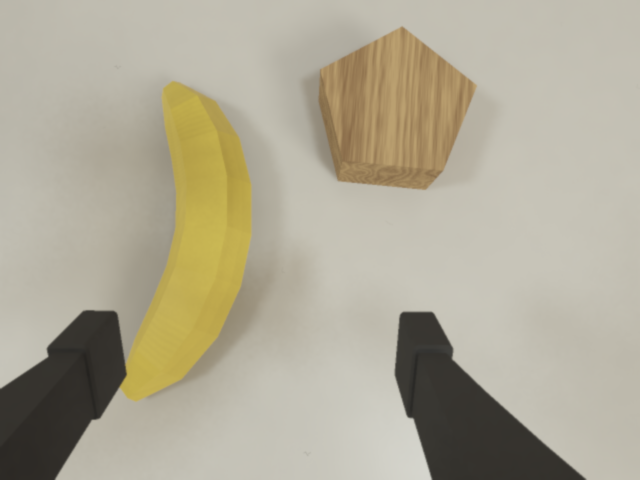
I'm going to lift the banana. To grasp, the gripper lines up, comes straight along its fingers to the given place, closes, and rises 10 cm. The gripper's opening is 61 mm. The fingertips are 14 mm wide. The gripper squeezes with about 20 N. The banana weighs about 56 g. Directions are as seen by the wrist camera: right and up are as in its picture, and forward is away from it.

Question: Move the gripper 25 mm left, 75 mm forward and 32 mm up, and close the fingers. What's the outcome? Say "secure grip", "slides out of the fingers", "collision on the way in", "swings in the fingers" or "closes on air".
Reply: secure grip

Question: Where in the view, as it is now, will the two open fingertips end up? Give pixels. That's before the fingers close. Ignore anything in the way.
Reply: (145, 216) and (301, 218)

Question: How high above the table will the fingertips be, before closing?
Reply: 13 mm
